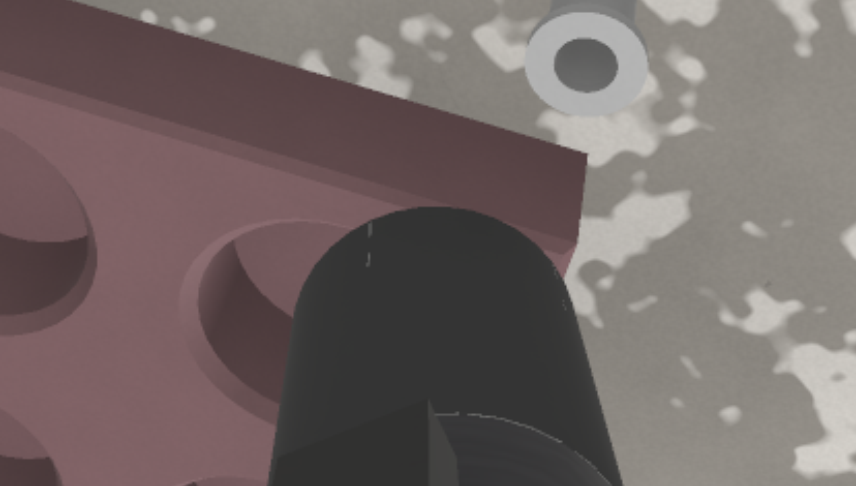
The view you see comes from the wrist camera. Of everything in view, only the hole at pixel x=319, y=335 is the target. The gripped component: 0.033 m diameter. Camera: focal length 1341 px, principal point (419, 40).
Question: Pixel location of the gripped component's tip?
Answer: (433, 337)
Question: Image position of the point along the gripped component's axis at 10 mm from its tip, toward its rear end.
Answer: (436, 381)
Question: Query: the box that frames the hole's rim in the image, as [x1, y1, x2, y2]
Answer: [193, 231, 448, 430]
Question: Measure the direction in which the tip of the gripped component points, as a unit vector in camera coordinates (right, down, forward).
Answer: [-0.02, -0.27, 0.96]
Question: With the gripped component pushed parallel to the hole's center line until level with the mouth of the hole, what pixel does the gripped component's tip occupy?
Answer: (451, 264)
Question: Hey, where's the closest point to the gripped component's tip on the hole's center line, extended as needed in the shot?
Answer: (295, 408)
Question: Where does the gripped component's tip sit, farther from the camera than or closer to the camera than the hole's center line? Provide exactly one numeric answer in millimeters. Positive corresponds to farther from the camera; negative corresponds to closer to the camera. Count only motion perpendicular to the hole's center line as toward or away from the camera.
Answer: -18
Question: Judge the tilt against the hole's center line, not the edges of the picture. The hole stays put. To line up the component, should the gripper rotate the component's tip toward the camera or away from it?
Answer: Rotate the tip 17° toward the camera.
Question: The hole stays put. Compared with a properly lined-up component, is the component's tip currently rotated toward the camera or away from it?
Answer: The tip is rotated 17° away from the camera.
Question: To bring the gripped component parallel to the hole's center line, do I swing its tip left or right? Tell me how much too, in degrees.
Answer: 7° right
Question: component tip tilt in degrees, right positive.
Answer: -7
